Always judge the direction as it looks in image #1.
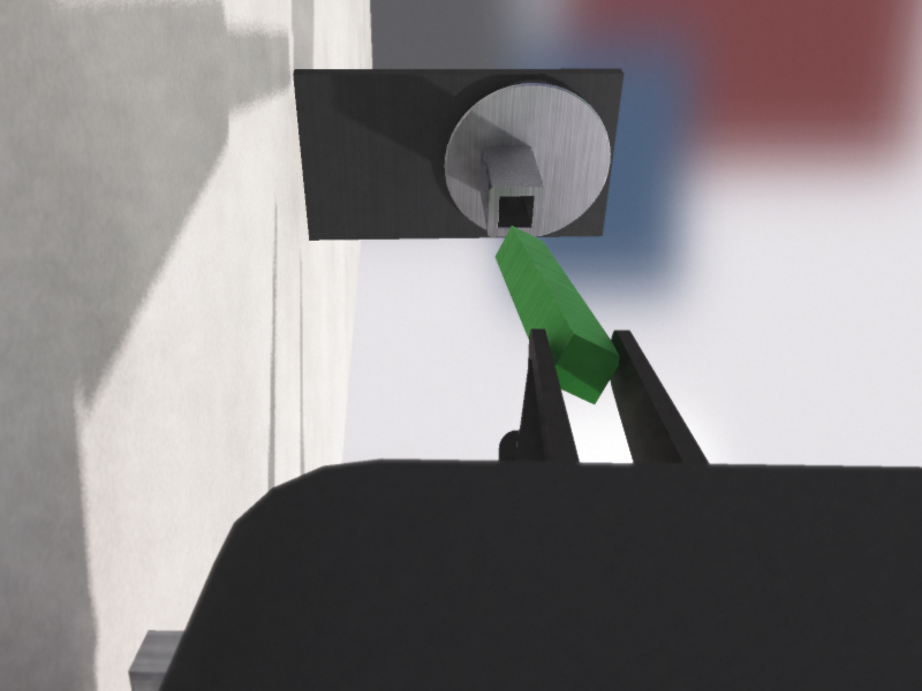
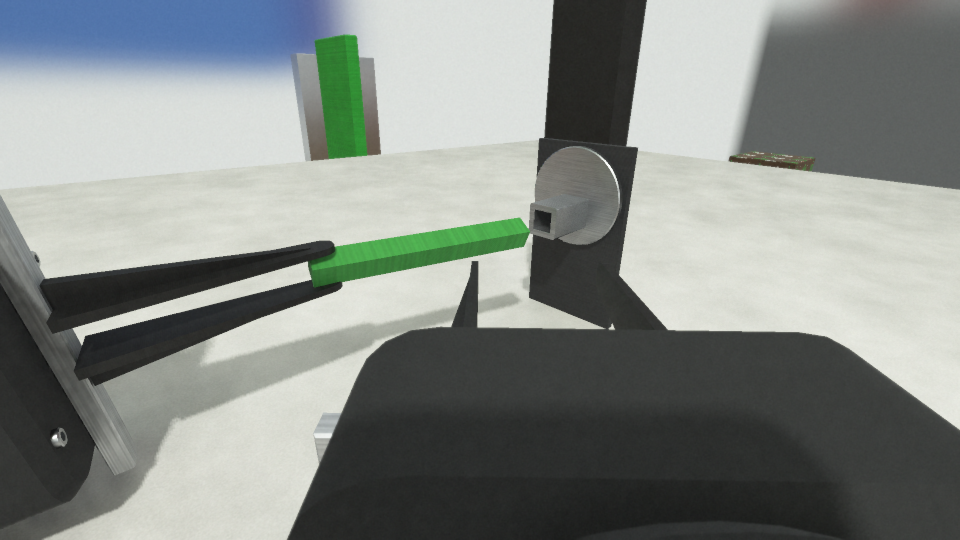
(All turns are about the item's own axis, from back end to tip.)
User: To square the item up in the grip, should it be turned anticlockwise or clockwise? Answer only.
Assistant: Anticlockwise

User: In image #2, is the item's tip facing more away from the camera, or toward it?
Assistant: Away

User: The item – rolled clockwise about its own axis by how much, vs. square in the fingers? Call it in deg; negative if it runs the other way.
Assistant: 26.4
